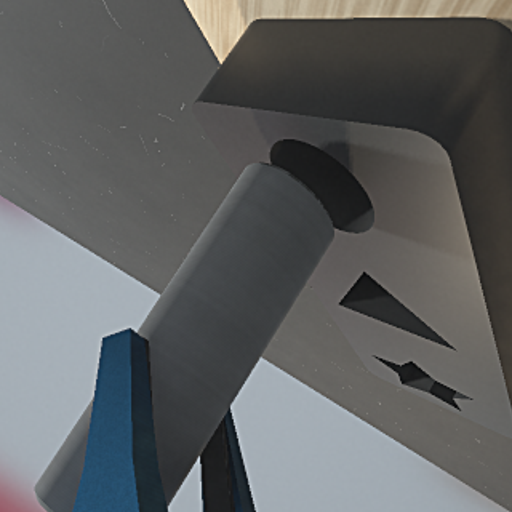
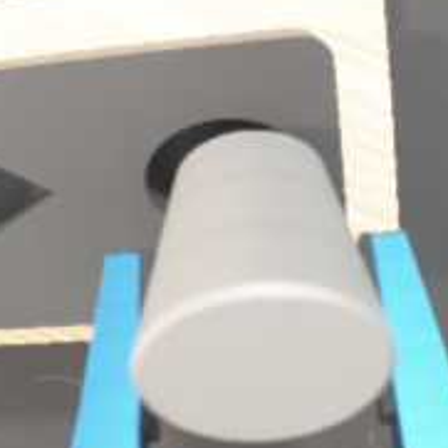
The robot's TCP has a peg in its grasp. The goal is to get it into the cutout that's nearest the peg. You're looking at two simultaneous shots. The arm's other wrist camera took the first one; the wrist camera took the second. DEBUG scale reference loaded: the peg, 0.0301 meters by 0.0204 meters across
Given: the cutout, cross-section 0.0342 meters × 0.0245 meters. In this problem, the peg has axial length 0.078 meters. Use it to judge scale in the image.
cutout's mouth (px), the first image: (321, 189)
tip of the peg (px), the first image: (291, 203)
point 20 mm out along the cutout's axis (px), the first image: (274, 261)
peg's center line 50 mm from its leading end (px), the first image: (165, 399)
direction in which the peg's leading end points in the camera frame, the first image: [0.55, -0.82, 0.15]
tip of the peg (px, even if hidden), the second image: (250, 179)
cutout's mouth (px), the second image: (225, 176)
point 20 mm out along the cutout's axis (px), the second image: (223, 203)
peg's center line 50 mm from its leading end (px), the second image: (257, 275)
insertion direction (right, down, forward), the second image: [0.01, -0.20, 0.98]
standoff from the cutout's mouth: 8.1 mm
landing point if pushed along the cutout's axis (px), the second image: (250, 169)
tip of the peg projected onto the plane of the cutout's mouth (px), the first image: (310, 174)
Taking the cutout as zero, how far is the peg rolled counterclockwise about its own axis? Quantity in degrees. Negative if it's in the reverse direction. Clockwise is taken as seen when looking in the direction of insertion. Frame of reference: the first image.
-1
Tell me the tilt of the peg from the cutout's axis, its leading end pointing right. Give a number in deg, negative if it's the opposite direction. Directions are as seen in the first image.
-1
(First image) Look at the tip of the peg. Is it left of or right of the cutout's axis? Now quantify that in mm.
left, 3.9 mm
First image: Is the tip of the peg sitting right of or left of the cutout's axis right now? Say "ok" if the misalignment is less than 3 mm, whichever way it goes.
left
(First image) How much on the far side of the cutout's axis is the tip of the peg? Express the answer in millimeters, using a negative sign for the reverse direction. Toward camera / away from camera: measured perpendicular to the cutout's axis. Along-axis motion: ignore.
-3.8
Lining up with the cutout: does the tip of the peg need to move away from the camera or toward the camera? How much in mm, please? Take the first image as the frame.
away, 3.8 mm
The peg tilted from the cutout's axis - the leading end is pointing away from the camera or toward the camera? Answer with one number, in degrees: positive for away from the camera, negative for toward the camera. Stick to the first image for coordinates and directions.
0
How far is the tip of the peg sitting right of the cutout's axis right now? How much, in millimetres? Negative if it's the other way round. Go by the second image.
+5.2
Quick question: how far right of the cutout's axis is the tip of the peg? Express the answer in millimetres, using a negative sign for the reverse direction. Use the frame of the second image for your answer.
+5.2
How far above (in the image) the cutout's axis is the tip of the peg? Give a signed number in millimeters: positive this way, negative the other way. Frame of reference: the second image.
+1.4
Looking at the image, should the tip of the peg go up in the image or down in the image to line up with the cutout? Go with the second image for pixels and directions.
down
